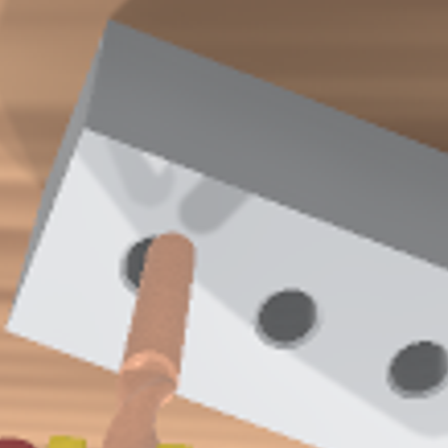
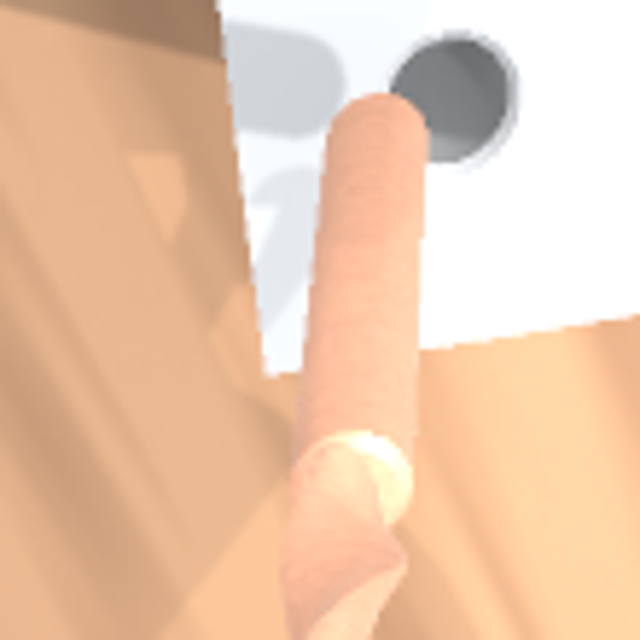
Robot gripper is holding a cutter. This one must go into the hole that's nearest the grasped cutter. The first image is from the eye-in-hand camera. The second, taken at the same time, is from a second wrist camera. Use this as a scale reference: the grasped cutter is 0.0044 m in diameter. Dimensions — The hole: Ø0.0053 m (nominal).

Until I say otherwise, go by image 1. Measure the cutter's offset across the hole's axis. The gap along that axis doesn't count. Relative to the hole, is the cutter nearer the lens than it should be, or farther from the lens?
Nearer
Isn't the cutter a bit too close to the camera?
Yes
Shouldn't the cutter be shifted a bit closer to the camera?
No
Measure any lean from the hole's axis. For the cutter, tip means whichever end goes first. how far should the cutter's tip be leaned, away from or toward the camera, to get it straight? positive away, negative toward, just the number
-3°
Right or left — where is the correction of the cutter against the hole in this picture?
Left
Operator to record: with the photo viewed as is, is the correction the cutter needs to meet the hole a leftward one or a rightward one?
Leftward
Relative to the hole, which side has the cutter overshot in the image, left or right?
Right
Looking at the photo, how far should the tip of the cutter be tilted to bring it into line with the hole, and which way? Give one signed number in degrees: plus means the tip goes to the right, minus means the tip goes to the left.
-3°
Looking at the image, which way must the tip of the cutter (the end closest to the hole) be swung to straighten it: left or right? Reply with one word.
left
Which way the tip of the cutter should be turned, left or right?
It should be turned to the left.
